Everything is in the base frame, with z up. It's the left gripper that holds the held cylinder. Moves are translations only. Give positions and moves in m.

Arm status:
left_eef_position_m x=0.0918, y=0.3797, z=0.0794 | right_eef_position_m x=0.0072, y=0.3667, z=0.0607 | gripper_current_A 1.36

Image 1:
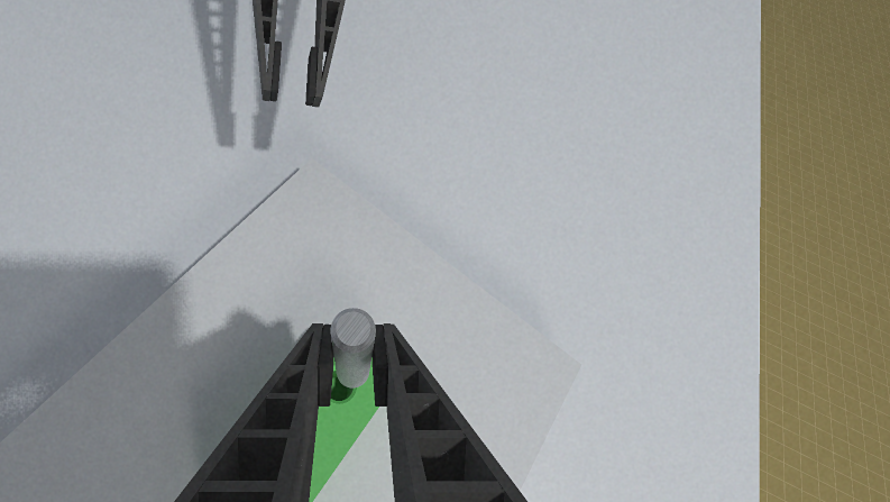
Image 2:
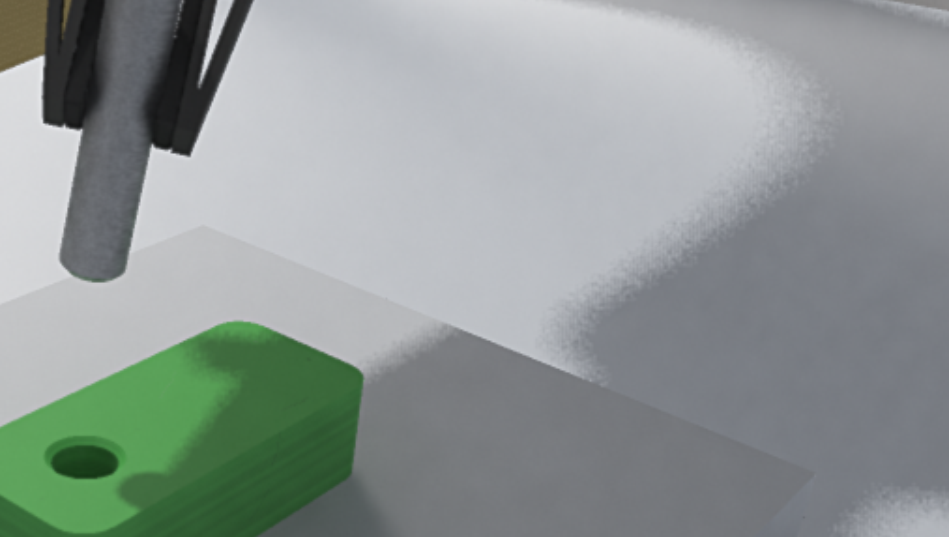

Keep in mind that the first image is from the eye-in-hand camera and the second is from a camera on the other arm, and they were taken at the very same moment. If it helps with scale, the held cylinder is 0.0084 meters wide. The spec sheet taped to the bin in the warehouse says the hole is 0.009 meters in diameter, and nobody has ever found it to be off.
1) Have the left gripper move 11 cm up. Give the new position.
x=0.0918, y=0.3797, z=0.1894
